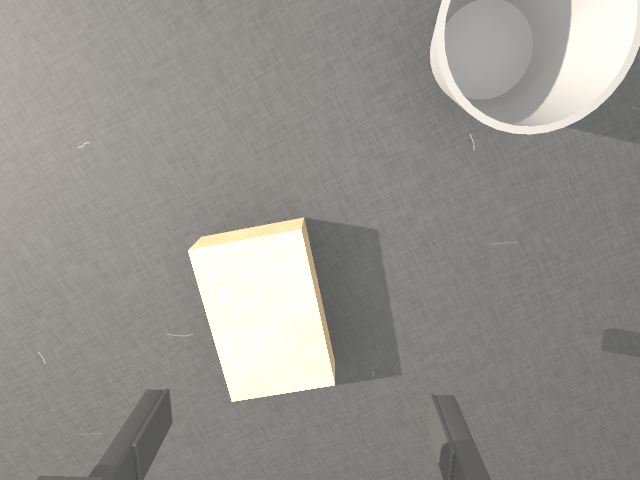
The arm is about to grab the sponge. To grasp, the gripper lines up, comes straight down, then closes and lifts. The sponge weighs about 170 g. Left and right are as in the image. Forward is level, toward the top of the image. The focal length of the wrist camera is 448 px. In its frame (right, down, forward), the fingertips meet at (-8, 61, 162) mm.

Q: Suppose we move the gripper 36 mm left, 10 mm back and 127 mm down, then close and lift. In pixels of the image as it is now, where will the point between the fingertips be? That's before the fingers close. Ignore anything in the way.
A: (256, 295)

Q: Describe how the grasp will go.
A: It's held firmly, and lifts cleanly.
